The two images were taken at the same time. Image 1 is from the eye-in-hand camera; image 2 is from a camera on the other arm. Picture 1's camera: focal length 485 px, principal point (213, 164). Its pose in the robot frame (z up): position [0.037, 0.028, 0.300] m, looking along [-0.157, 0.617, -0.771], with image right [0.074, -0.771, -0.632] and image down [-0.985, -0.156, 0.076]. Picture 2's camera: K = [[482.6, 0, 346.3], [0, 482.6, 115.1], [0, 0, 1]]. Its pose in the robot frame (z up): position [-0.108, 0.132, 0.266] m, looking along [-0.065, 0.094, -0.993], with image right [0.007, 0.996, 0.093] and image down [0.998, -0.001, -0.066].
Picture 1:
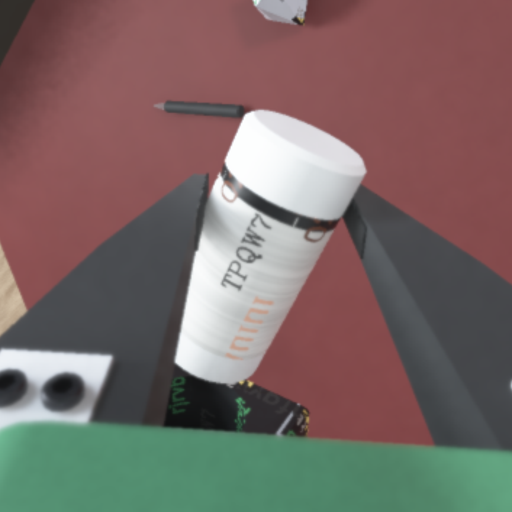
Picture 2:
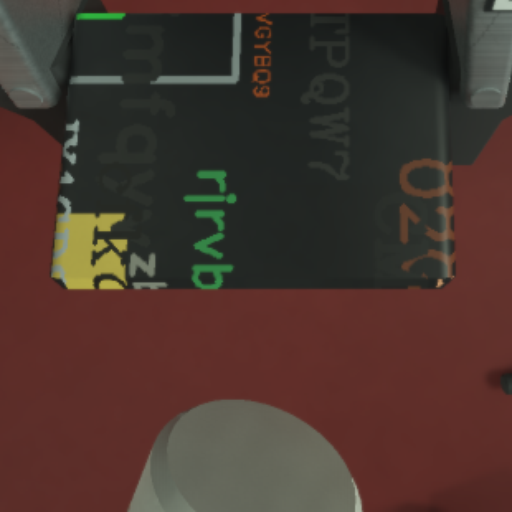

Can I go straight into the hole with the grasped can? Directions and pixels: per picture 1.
No. Tilt the grasped can's back end 21° to the left and 7° further from the camera, pivoting on its leading end. Move the grasped can 4 mm to the left and 5 mm further from the camera. Then guide it straight in.
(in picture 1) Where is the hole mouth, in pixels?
(192, 411)
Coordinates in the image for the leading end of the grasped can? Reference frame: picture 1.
(205, 341)
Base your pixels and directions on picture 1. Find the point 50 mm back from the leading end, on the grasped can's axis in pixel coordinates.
(263, 224)
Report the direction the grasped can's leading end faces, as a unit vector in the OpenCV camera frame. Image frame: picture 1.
[-0.37, 0.86, 0.34]
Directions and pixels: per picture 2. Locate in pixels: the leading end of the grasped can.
(264, 462)
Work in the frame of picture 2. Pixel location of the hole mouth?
(303, 267)
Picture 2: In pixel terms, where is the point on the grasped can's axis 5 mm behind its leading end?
(254, 489)
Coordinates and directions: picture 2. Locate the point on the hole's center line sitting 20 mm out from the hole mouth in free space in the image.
(301, 378)
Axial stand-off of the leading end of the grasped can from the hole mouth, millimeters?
33 mm
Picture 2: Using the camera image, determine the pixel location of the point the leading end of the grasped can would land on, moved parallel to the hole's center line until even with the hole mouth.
(269, 268)
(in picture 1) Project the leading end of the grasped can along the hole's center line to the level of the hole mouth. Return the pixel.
(204, 420)
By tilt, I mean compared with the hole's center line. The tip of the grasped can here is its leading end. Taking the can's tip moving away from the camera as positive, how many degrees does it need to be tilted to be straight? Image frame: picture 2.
9°
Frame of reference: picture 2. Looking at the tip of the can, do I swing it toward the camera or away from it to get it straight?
Away
